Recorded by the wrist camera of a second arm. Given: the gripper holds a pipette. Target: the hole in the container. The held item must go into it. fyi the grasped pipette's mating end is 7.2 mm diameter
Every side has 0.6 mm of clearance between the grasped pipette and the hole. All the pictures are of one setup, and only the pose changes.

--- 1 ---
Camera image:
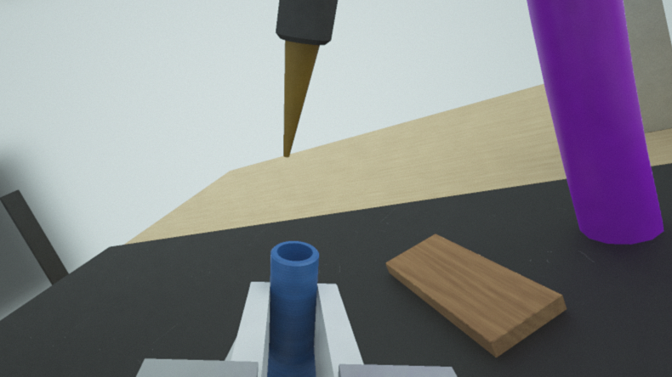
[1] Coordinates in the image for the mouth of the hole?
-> [294, 251]

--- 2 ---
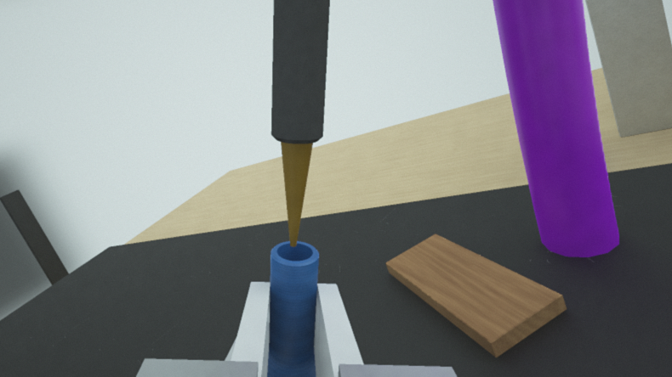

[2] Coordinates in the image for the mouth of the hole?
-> [294, 251]

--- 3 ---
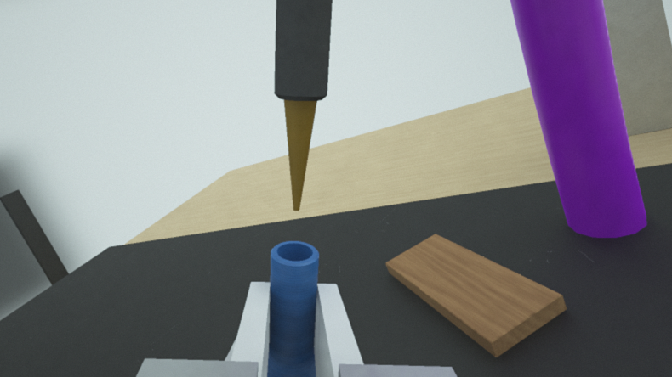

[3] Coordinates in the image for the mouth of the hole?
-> [294, 251]

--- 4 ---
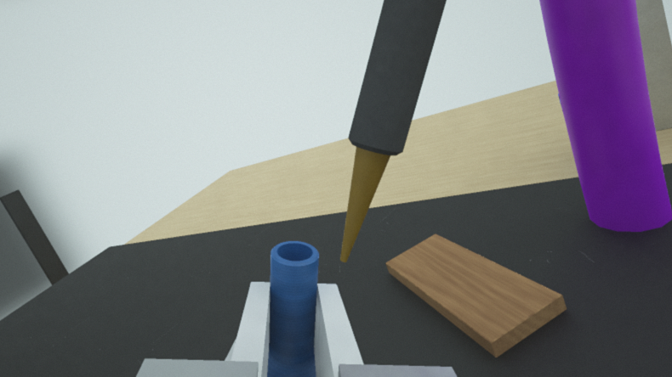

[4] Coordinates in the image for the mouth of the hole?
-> [294, 251]

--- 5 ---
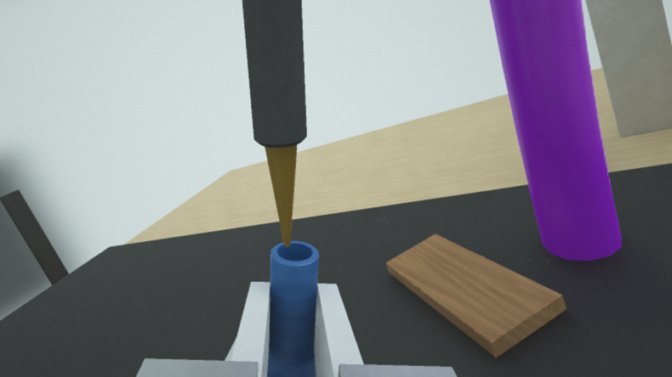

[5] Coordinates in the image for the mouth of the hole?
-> [294, 251]

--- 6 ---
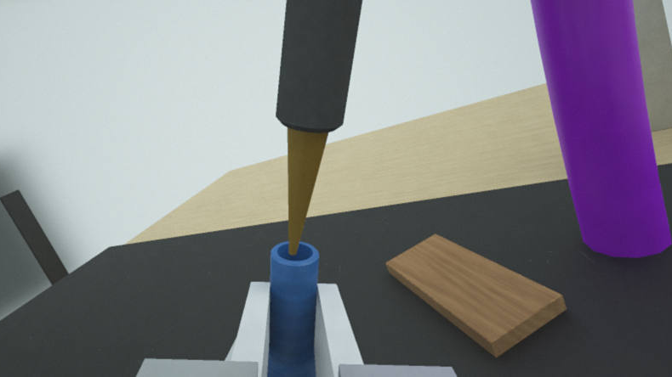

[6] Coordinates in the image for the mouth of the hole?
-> [294, 251]

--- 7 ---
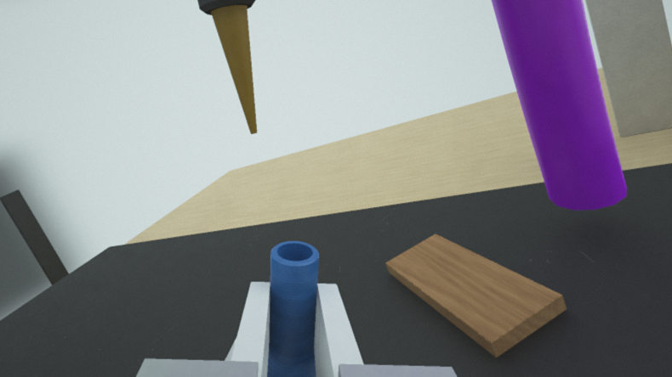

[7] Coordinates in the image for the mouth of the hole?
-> [294, 251]

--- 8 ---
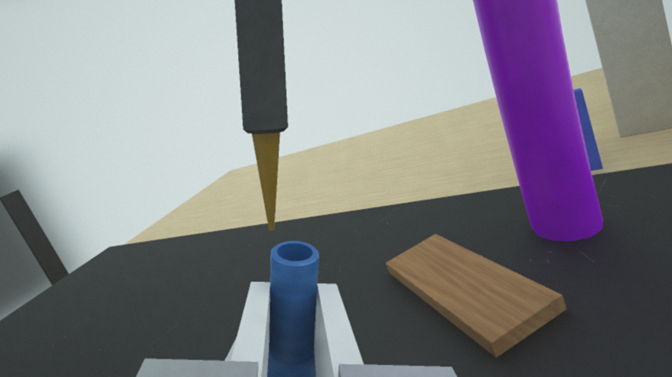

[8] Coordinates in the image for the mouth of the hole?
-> [294, 251]
